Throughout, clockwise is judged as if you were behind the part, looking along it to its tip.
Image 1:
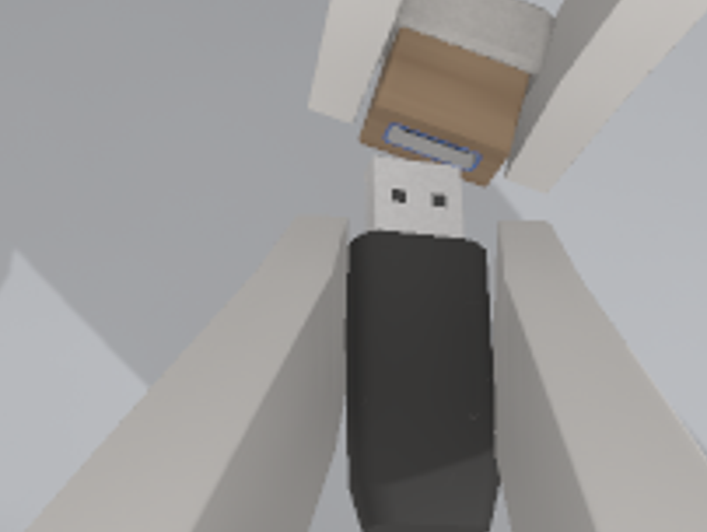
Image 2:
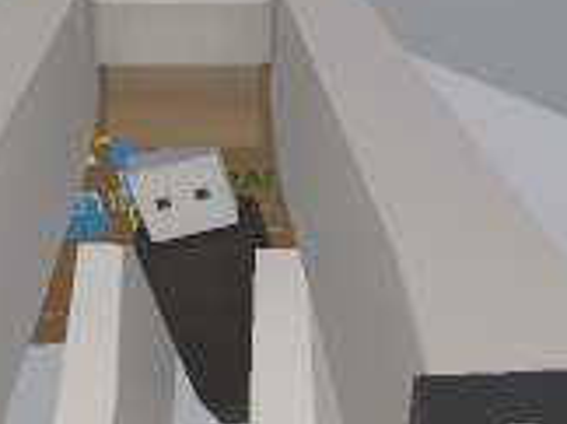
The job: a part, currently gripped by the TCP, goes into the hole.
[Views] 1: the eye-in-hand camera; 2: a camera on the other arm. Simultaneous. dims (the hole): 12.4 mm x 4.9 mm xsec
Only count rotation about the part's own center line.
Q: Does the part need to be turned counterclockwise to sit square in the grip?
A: yes

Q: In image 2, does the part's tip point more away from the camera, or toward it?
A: toward

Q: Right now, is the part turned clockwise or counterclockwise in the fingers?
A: clockwise
